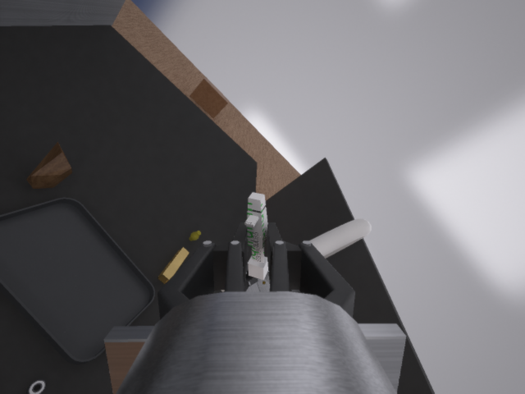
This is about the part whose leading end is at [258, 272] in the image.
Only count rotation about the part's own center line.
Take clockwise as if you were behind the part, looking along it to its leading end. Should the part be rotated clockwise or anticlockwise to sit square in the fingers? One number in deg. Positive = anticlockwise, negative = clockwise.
+21.6
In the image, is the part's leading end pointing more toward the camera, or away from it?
away
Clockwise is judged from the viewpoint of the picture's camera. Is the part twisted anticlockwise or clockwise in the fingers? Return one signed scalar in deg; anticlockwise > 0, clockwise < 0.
-21.6
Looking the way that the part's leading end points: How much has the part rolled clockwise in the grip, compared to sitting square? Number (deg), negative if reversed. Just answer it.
+21.6
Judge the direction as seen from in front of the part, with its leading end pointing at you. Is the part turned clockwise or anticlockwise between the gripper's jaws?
anticlockwise
